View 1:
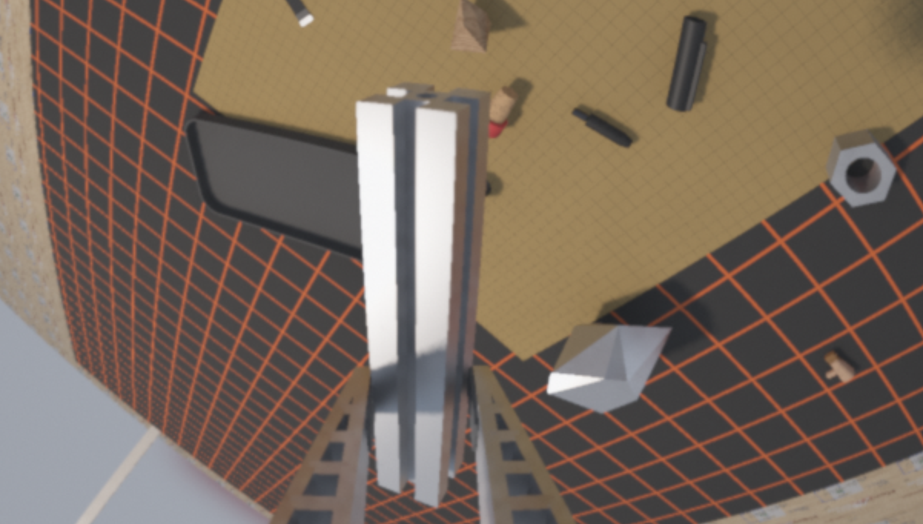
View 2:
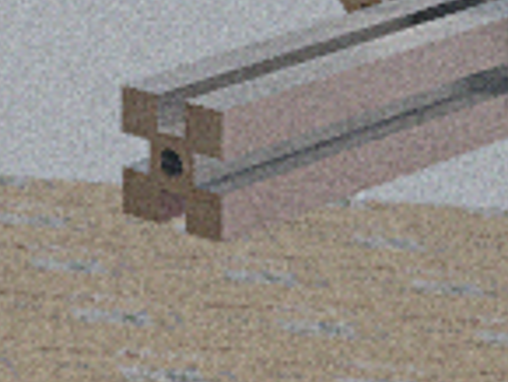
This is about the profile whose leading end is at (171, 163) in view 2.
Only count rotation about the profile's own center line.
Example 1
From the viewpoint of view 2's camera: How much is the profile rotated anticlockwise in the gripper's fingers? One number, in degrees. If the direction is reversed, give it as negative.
-25.1

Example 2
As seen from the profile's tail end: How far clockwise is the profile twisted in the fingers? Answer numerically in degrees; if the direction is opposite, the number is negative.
-25.1
